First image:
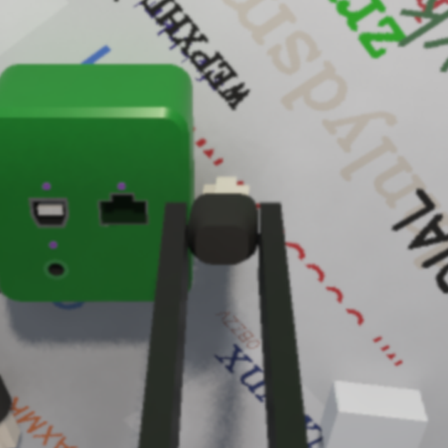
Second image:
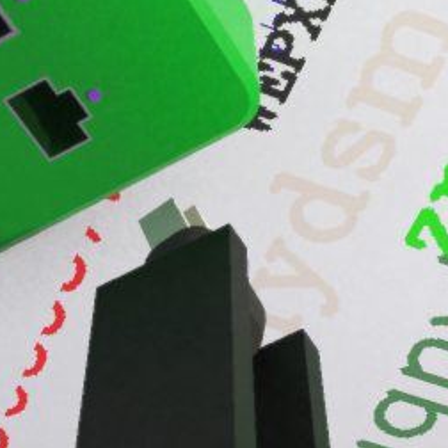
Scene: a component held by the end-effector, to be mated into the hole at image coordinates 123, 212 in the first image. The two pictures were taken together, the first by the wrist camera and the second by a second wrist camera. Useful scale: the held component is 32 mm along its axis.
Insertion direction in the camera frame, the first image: [-0.01, -0.42, 0.91]
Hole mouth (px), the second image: [47, 119]
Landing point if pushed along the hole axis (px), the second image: [173, 228]
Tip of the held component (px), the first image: [226, 196]
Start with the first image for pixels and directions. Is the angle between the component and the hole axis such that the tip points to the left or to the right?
Right
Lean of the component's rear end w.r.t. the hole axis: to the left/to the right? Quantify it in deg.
Left, 4°
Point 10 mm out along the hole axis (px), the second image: [41, 153]
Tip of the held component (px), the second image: [173, 234]
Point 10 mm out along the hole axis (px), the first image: [118, 236]
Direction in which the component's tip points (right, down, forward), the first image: [0.02, -0.15, 0.99]
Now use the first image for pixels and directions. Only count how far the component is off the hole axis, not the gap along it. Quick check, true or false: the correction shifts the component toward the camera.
False
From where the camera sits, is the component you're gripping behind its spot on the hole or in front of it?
In front
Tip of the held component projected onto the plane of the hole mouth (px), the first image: [226, 193]
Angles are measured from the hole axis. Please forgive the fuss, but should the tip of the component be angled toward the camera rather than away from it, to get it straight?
Yes
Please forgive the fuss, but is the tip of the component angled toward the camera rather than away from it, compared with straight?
No
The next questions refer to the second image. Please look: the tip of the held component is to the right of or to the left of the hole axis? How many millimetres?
Right, 21.6 mm
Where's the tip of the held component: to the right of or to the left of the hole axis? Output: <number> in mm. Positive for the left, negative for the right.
-21.6
